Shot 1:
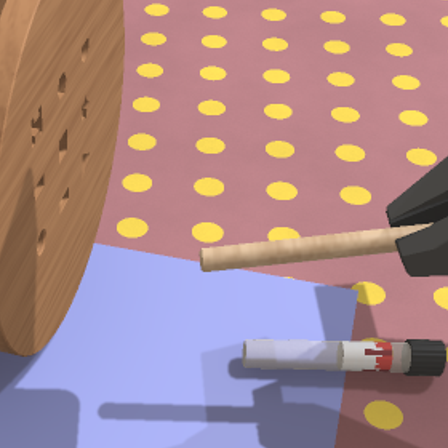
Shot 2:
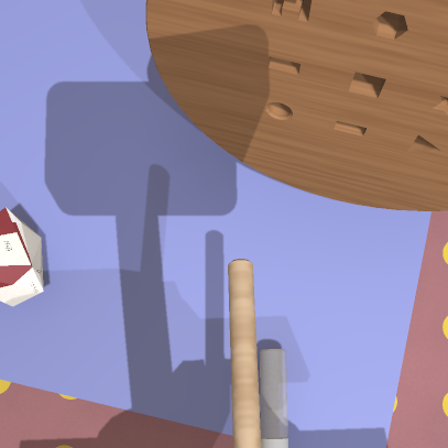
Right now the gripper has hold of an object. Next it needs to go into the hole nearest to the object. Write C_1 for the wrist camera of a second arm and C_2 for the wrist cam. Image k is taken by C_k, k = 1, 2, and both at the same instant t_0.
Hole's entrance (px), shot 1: (41, 242)
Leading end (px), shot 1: (200, 260)
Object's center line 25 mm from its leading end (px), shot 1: (294, 250)
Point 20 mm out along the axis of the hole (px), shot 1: (109, 256)
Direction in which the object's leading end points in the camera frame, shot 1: [-0.99, 0.09, 0.13]
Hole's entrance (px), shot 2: (279, 111)
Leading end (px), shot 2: (240, 262)
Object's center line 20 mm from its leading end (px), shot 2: (243, 338)
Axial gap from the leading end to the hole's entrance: 44.9 mm
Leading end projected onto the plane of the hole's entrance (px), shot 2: (284, 104)
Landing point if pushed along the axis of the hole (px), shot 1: (42, 229)
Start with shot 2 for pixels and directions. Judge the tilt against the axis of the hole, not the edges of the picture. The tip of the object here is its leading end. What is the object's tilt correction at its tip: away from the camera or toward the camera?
The tip needs 10° toward the camera.
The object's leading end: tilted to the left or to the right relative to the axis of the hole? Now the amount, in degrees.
16° left
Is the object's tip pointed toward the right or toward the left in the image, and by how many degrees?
Toward the left, 16°
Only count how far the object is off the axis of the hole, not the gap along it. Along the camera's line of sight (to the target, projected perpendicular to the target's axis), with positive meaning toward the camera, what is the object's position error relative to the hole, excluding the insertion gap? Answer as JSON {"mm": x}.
{"mm": 3.8}
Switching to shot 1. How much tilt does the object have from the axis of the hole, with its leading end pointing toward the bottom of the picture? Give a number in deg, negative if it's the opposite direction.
+17
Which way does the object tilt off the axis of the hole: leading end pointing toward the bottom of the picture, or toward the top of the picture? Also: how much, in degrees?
17° down
